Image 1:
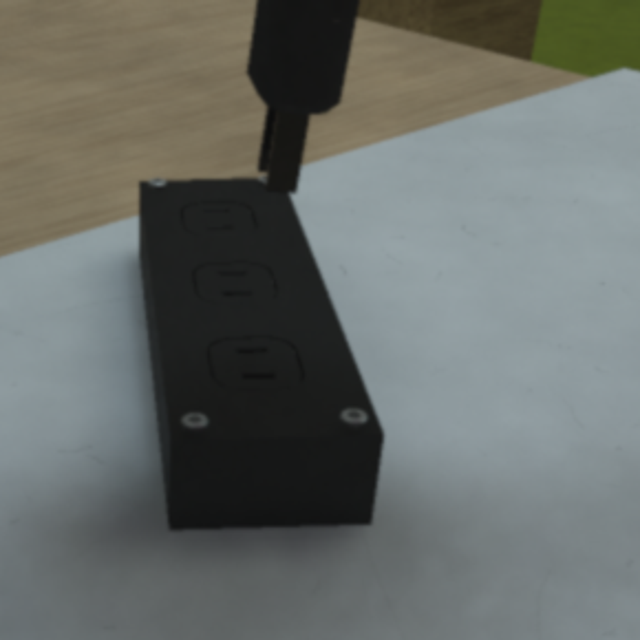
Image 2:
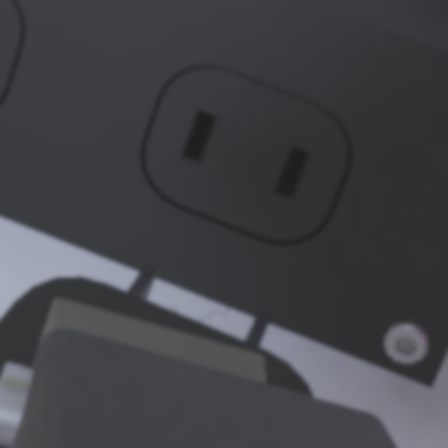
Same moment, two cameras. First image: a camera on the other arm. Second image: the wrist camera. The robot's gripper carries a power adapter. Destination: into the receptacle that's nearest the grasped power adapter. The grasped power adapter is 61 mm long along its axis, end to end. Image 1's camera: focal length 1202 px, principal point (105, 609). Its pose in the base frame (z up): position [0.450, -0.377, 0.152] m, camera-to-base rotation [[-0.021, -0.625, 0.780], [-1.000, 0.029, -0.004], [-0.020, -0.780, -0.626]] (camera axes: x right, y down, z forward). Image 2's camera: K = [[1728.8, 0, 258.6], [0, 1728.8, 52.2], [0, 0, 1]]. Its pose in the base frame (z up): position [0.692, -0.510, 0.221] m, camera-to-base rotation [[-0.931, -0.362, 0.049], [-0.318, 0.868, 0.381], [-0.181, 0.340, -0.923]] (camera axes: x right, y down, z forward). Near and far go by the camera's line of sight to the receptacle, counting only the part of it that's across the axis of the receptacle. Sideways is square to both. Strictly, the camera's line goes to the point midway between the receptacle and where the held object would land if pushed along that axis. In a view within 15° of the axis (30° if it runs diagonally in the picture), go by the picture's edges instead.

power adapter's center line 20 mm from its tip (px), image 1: (293, 78)
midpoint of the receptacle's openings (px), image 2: (245, 156)
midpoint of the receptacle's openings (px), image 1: (254, 362)
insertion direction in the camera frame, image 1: [0.02, 0.78, 0.63]
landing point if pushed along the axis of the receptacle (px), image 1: (263, 368)
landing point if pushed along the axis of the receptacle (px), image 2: (270, 154)
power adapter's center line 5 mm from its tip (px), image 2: (189, 332)
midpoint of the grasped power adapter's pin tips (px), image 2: (199, 313)
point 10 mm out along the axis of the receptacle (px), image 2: (229, 188)

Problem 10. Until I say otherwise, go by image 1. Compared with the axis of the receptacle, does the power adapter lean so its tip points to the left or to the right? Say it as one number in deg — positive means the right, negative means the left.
-6
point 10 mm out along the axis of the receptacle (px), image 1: (257, 321)

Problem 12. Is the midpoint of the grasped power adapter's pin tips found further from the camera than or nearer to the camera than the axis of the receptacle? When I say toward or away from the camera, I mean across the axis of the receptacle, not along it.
nearer

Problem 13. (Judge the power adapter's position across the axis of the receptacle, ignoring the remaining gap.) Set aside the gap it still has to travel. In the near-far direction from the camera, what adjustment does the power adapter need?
Move it farther from the camera.

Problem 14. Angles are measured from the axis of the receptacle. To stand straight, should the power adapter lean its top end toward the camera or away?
toward

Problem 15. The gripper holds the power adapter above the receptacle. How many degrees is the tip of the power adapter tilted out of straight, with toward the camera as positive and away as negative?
+3°
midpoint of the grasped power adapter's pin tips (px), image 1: (276, 182)
